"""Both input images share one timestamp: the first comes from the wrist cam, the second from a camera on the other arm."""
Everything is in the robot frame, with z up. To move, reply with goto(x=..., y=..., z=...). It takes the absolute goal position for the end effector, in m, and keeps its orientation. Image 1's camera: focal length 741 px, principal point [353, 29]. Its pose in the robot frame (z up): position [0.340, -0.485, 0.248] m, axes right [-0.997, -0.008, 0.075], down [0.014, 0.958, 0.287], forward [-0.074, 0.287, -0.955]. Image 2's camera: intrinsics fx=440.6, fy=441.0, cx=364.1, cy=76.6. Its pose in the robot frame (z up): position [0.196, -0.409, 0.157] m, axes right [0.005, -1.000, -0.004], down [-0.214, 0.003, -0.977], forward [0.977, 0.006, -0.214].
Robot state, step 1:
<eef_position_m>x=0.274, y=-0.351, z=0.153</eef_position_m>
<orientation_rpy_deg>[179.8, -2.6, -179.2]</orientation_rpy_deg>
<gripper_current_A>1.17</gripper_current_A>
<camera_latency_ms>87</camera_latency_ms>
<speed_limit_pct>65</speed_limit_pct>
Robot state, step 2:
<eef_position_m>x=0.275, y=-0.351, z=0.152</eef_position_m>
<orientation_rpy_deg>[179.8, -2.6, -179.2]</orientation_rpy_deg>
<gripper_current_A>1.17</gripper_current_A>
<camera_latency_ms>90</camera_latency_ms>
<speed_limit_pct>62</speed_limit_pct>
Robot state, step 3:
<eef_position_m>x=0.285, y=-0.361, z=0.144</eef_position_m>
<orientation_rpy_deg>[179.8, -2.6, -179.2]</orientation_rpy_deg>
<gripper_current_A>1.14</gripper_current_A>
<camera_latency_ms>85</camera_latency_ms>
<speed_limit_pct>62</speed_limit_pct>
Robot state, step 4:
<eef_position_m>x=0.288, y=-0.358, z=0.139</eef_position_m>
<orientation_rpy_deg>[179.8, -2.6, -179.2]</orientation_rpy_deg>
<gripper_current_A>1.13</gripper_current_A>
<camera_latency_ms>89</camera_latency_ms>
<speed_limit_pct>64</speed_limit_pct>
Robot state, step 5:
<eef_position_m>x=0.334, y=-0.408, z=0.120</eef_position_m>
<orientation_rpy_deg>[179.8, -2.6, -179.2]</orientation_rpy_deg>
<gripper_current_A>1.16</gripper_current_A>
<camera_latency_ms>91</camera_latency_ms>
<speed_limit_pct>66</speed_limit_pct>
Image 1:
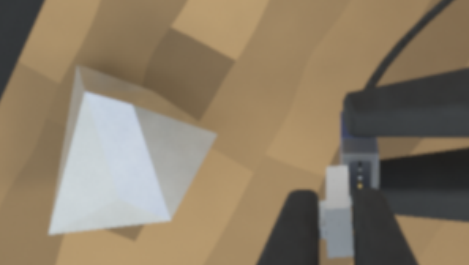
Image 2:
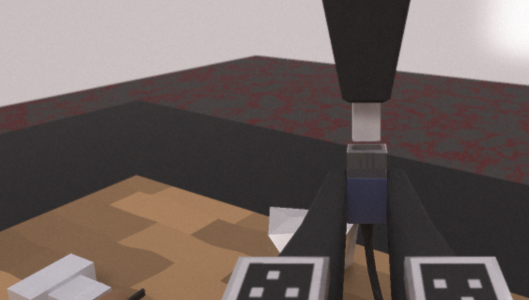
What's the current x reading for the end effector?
0.334

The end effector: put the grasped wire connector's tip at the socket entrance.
goto(x=0.329, y=-0.408, z=0.119)
